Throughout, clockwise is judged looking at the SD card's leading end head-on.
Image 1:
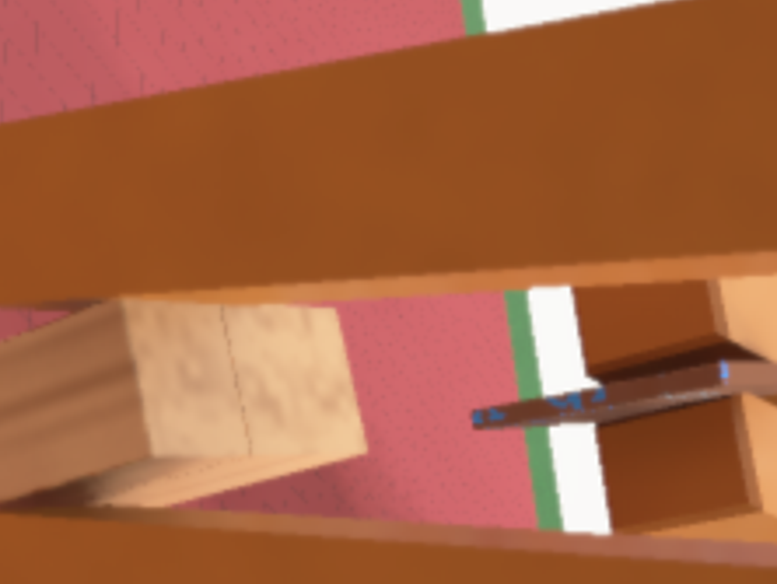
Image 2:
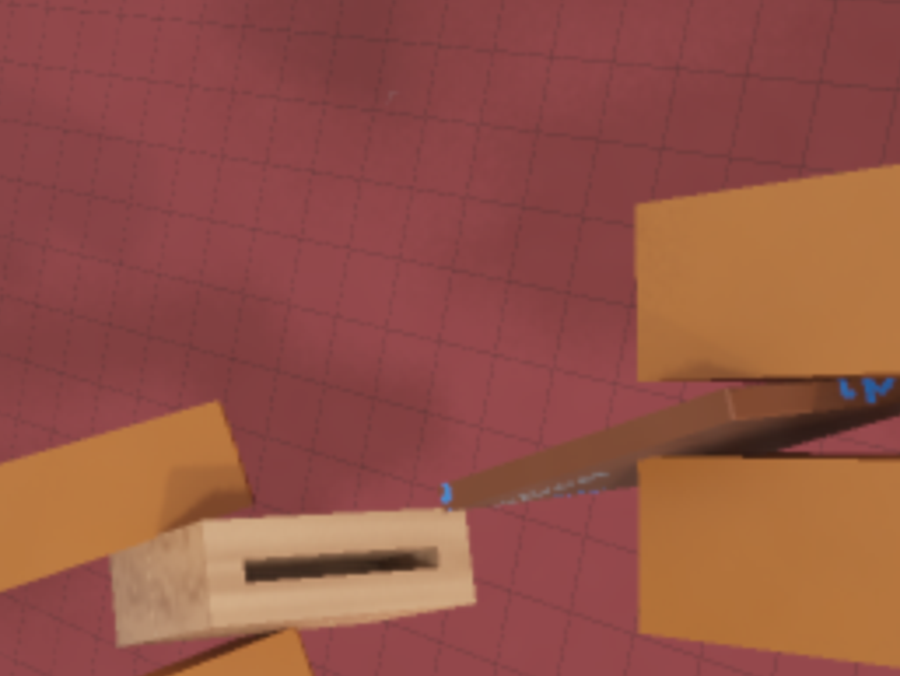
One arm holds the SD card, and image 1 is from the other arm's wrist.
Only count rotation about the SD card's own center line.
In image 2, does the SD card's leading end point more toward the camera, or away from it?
Away
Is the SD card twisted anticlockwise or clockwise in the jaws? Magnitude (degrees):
Clockwise, 4°
